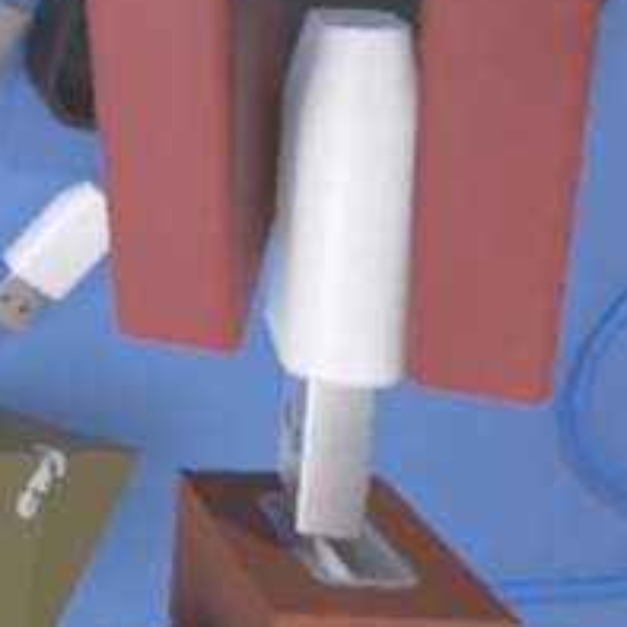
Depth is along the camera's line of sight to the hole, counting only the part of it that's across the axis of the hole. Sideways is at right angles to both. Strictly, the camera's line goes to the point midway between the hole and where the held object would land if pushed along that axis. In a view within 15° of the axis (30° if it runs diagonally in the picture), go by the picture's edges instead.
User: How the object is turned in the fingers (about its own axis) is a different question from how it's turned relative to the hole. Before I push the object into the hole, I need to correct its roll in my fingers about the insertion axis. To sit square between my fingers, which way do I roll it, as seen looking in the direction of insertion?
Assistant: Clockwise

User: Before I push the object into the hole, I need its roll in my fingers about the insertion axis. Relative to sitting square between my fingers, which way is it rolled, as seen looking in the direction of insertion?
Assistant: Counterclockwise

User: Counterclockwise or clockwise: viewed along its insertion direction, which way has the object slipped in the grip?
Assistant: It has slipped counterclockwise in the grip.

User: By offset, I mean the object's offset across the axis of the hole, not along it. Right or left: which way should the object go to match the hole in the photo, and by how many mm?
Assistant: Right, 1 mm

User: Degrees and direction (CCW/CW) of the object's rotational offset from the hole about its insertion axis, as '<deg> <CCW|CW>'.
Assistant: 13 CW

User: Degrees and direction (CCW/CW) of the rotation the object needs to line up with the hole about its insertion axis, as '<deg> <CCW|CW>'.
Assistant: 13 CCW

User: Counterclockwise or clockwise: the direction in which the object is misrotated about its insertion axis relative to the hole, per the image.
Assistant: clockwise

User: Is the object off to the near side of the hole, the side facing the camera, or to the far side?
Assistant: far

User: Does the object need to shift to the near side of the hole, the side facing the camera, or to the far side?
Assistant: near

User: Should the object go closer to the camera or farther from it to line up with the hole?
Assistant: Closer
